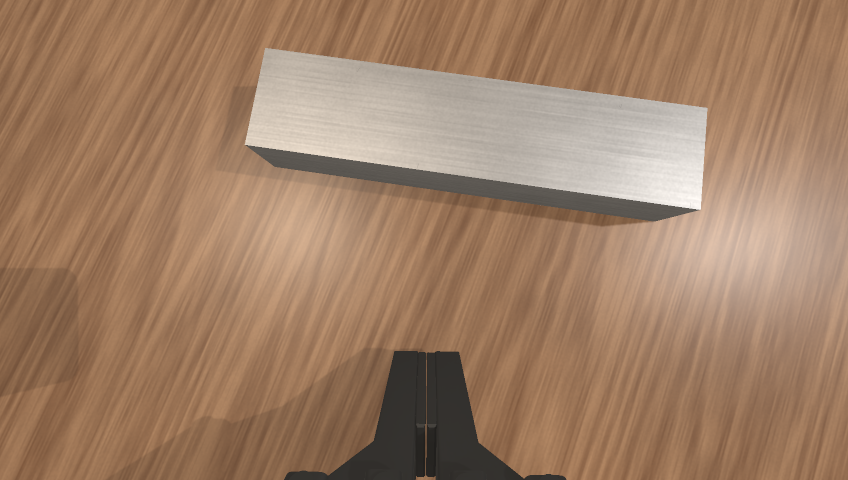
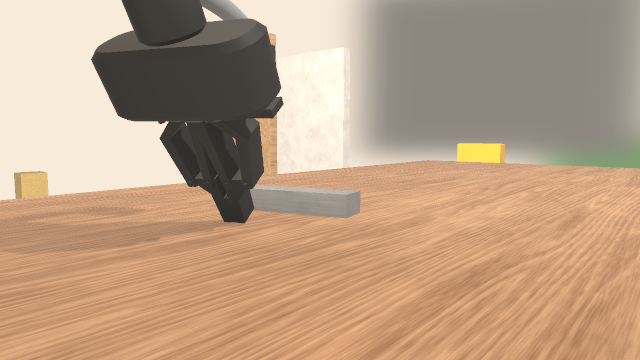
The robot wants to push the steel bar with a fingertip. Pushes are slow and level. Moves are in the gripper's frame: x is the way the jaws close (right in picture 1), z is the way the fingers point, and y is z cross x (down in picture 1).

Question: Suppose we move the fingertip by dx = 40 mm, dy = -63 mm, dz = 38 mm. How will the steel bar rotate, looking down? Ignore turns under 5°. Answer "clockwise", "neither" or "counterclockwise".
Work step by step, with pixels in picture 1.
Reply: The push goes from (426, 375) to (556, 130).
In picture 1, it goes mostly up.
The center of mass is at (471, 140). Projected to the push's height, it's at (470, 144).
The push's line passes right of the center of mass.
Pushing up, right of the center of mass, turns it counterclockwise.
Answer: counterclockwise

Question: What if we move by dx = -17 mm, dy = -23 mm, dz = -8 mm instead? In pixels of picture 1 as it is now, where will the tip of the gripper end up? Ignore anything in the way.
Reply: (355, 331)
